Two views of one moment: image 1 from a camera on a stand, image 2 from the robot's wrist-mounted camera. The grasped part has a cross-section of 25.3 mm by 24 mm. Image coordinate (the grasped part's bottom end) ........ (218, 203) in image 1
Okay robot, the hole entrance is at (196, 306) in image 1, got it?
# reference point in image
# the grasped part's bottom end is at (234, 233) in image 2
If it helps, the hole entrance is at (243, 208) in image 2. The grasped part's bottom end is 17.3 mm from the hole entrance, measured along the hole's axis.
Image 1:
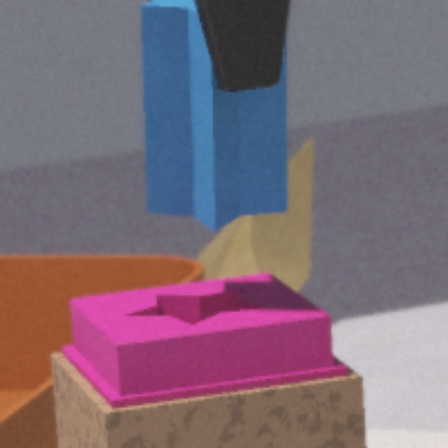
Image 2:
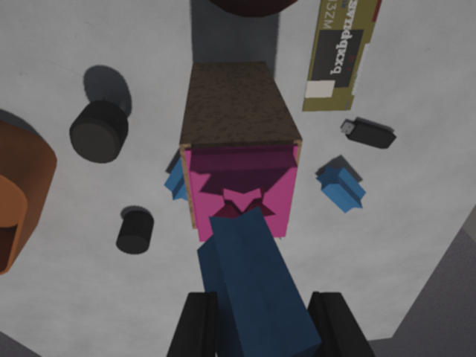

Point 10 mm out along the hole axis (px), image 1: (192, 252)
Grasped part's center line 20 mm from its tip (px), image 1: (216, 99)
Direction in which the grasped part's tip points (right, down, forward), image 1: [0.05, 0.90, 0.44]
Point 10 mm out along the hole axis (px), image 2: (245, 228)
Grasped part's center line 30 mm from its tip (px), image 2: (265, 328)
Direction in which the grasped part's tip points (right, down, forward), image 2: [-0.27, -0.62, 0.74]
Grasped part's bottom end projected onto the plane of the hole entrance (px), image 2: (231, 197)
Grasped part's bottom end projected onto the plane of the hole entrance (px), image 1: (224, 296)
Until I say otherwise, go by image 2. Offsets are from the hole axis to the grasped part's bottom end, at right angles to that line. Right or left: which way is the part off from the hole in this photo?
It's off to the left.
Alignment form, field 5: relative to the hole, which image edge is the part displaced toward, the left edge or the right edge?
Left edge
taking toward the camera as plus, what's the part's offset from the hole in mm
+6.9 mm
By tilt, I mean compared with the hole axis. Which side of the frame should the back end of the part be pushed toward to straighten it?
Left
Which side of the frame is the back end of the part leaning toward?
Right
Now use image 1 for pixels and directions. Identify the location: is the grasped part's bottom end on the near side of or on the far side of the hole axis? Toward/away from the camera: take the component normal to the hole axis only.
Far side
